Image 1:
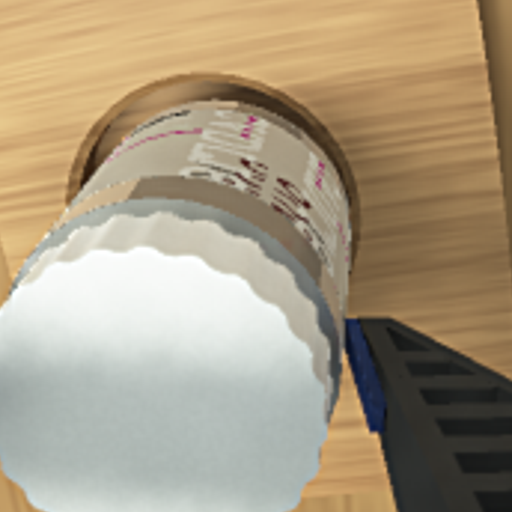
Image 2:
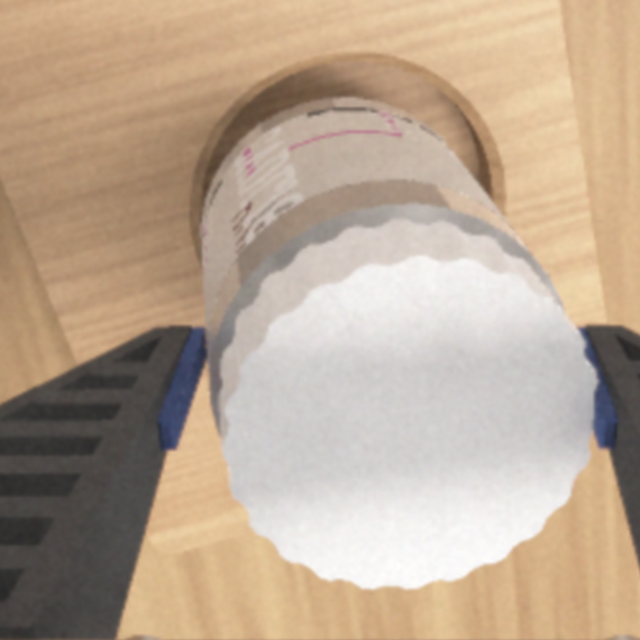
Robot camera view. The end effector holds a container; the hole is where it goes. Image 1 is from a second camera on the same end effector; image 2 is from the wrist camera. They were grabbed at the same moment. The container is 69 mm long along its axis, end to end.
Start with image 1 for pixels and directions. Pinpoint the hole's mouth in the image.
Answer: (210, 219)
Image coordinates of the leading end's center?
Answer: (221, 223)
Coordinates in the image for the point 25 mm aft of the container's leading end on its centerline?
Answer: (200, 277)
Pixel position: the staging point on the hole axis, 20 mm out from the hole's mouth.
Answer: (193, 259)
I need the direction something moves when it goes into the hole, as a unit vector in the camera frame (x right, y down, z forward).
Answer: [0.18, -0.43, 0.88]
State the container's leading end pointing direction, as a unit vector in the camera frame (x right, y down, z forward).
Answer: [0.18, -0.43, 0.88]
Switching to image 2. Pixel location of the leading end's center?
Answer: (339, 230)
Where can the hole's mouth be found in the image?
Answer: (351, 213)
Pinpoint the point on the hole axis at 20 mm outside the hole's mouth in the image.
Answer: (368, 254)
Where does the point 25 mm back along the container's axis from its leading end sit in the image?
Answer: (360, 287)
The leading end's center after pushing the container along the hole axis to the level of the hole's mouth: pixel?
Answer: (335, 220)
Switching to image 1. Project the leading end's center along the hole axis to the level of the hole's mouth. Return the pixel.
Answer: (225, 214)
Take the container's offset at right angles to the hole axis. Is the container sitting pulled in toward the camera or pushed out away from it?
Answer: Pulled in toward the camera, 2 mm.
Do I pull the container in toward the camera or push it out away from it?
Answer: Push it out away from the camera, 2 mm.
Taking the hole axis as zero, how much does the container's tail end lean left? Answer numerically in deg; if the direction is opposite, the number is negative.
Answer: 0
